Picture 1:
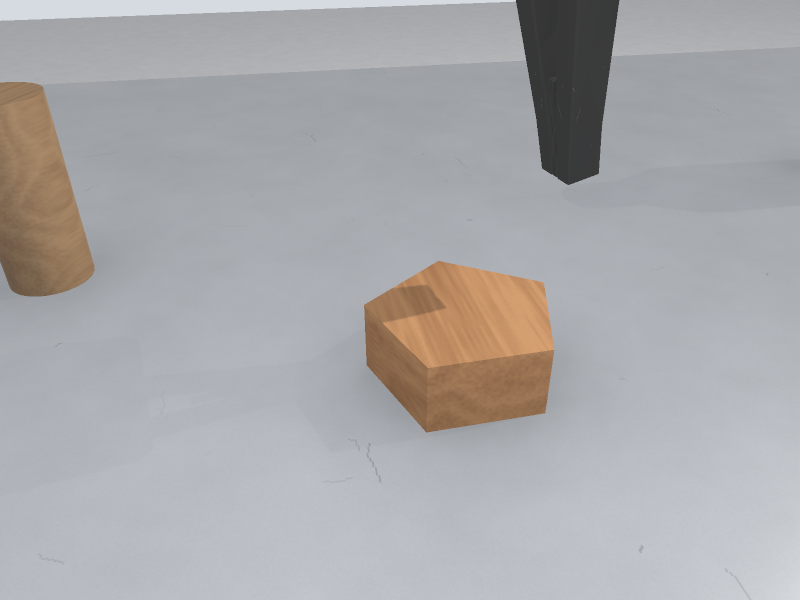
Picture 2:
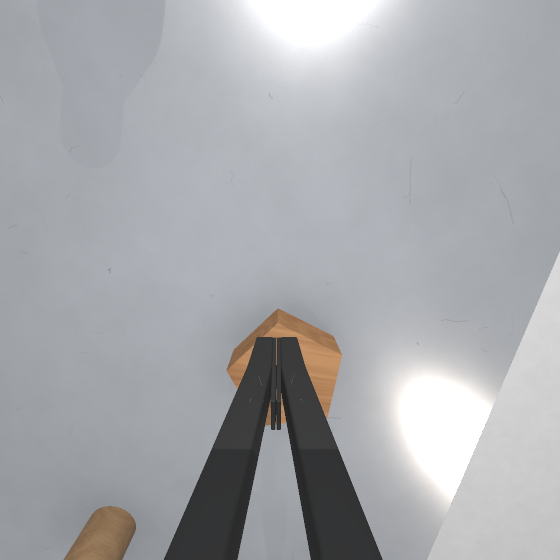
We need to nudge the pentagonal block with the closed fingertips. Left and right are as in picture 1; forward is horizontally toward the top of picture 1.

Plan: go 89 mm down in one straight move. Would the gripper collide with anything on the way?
Yes
